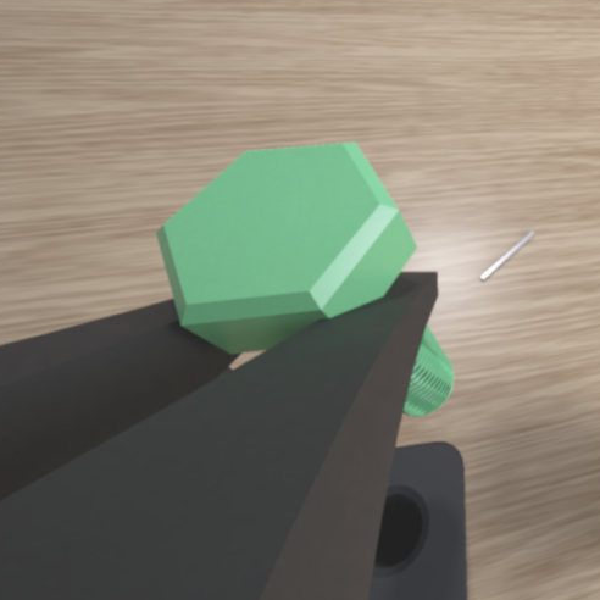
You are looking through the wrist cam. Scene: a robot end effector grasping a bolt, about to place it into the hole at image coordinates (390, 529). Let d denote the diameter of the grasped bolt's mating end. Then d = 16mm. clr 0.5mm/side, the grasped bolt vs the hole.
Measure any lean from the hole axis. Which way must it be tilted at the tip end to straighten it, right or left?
left

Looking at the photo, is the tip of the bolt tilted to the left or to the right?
To the right.

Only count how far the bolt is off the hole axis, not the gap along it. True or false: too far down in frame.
False

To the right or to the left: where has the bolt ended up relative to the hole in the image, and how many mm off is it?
To the right, 6 mm

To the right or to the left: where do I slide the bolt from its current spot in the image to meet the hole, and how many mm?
To the left, 6 mm

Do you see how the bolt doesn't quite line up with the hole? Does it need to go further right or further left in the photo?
It needs to go further left.
